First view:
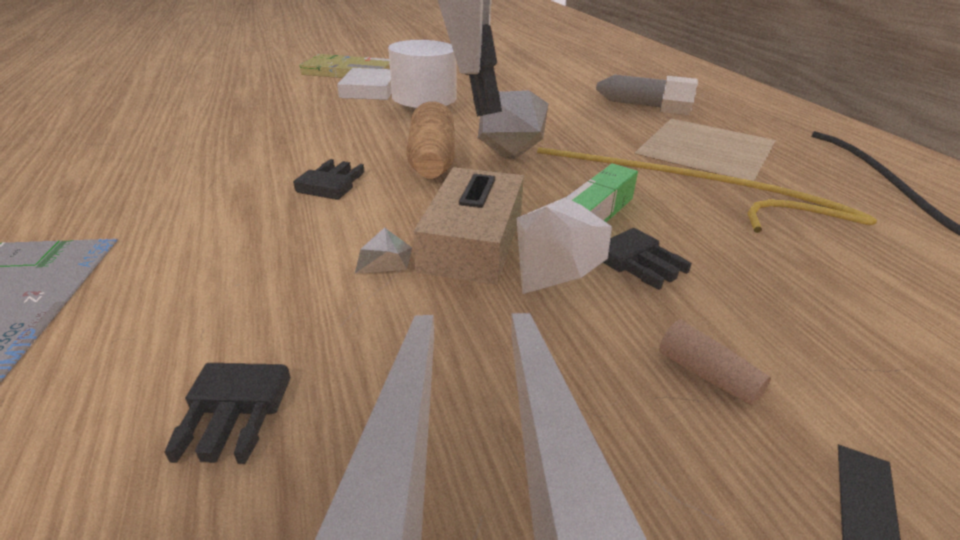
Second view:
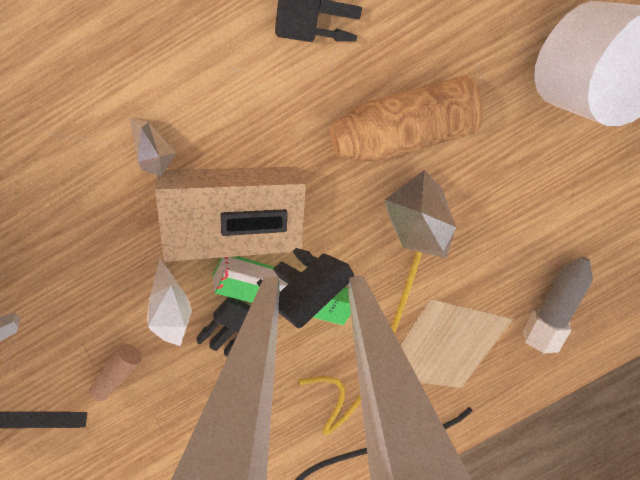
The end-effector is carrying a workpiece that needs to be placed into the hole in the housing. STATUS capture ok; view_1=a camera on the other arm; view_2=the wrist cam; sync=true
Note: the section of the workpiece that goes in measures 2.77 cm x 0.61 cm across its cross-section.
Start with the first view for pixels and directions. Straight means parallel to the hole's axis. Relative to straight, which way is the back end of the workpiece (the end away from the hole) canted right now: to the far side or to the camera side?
Far side
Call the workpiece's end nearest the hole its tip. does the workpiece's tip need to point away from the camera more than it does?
yes
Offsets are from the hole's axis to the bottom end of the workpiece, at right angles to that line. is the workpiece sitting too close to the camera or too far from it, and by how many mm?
too far from the camera, 5.6 mm
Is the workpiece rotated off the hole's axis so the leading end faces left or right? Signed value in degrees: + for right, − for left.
13
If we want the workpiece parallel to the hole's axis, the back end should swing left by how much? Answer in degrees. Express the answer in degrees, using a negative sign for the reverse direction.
-13
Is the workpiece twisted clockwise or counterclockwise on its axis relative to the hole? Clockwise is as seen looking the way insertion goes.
Counterclockwise
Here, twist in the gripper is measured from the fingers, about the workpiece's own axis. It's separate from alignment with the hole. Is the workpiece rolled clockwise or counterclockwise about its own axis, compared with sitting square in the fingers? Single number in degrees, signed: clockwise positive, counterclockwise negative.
-32
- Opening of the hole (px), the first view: (477, 187)
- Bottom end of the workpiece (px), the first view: (489, 114)
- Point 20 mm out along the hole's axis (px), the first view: (478, 152)
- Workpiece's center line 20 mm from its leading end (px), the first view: (481, 72)
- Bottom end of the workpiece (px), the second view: (280, 269)
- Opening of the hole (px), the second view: (254, 223)
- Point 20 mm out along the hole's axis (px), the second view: (260, 243)
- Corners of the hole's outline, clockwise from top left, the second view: (226, 219), (282, 216), (282, 228), (226, 231)
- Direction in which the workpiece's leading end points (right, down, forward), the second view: [-0.51, -0.21, 0.83]
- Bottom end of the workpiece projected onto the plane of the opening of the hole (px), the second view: (267, 229)
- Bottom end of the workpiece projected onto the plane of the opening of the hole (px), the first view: (486, 183)
